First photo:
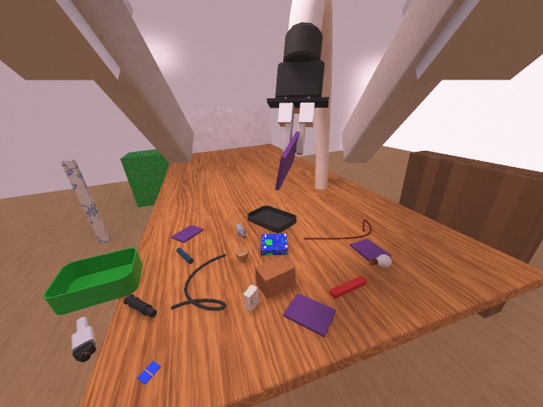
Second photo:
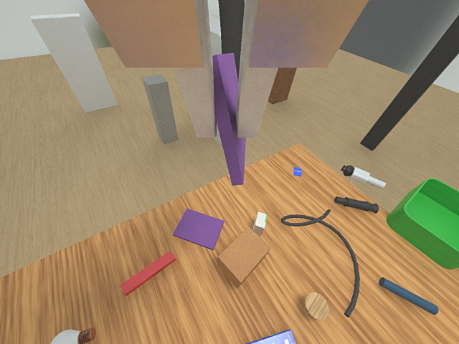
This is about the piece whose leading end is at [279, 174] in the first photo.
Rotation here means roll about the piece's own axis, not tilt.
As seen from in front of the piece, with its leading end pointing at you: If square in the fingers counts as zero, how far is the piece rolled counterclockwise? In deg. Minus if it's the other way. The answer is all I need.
-12

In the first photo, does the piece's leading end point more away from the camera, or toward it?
toward

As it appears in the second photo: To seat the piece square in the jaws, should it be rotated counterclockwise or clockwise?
clockwise
